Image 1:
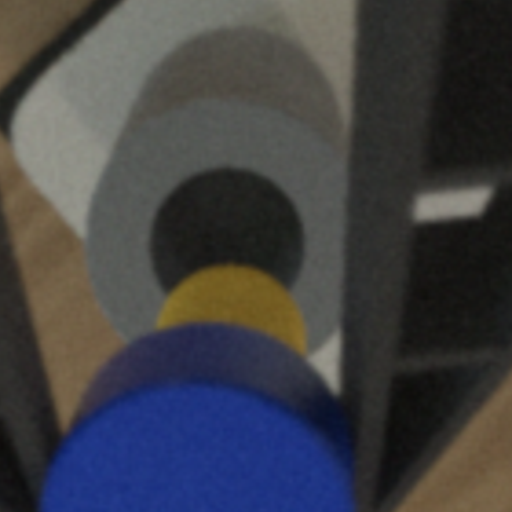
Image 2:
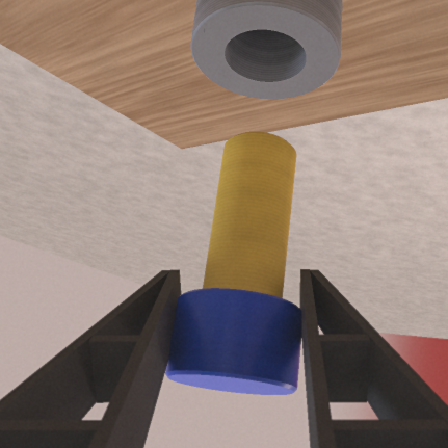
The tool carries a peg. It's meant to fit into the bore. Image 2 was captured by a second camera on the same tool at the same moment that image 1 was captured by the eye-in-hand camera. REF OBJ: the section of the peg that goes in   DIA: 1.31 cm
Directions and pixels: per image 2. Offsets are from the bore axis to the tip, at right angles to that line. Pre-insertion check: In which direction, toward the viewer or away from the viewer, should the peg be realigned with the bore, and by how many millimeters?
Toward the viewer, 4 mm

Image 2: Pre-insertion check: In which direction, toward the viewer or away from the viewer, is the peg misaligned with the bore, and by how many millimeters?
Away from the viewer, 4 mm

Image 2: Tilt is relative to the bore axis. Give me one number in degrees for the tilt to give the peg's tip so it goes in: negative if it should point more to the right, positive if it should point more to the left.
+2°

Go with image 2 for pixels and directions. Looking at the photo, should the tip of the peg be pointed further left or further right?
It should be pointed further left.

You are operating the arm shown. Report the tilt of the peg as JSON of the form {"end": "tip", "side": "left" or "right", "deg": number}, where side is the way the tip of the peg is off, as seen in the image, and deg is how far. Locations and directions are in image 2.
{"end": "tip", "side": "right", "deg": 2}
